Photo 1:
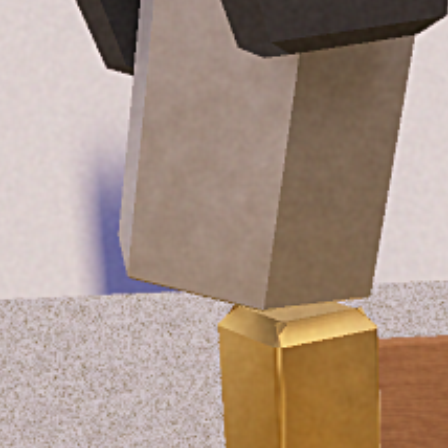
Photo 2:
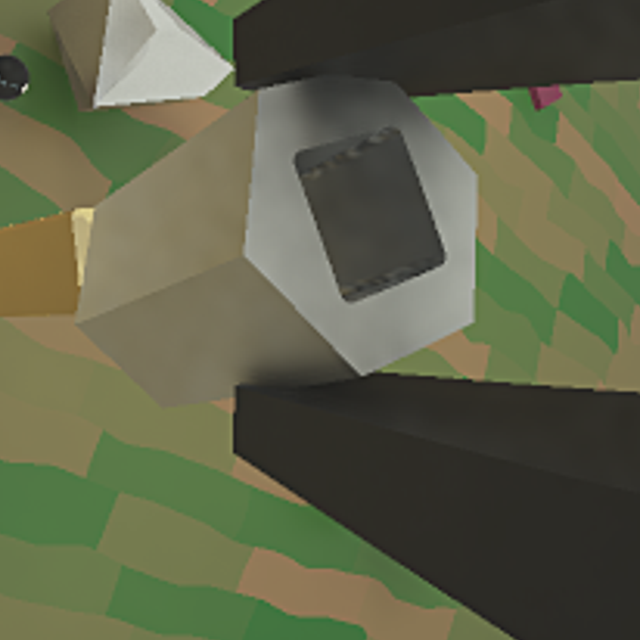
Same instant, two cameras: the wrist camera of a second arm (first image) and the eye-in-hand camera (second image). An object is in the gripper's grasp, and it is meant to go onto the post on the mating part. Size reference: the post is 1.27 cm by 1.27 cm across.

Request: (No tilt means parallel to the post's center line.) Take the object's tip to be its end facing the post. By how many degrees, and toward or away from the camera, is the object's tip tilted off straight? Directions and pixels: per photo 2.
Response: 7 degrees, away from the camera.

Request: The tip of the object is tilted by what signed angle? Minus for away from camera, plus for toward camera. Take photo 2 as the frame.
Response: -7°

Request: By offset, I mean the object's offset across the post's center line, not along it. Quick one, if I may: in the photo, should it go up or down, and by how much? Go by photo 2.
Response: Up, 4.6 mm

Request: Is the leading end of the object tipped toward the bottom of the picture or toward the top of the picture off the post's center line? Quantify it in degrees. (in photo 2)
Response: Down, 9°

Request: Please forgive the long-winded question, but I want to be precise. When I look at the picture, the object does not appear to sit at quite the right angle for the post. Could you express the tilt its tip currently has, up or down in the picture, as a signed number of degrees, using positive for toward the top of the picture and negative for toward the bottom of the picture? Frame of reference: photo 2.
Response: -9°

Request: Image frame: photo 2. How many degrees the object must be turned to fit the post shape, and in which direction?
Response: 9° clockwise

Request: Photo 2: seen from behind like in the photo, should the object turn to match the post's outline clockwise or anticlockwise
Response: clockwise

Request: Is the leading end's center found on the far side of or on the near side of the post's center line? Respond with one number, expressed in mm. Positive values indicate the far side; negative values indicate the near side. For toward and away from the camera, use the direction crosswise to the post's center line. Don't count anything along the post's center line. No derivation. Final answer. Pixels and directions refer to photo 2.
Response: 3.8

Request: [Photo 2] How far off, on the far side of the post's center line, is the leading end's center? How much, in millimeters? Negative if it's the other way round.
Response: 3.8
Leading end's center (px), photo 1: (241, 267)
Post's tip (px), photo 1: (296, 306)
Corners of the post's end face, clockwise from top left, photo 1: (227, 305), (311, 290), (366, 308), (279, 325)
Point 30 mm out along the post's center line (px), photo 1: (284, 5)
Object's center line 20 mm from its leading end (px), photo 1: (266, 74)
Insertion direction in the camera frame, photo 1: [0.03, 0.95, 0.31]
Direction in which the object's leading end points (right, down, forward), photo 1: [-0.15, 0.92, 0.36]
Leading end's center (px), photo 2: (179, 290)
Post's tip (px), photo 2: (131, 256)
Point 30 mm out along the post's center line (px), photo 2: (300, 232)
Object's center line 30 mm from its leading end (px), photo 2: (327, 229)
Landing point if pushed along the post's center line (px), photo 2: (160, 291)
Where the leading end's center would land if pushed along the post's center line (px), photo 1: (243, 304)
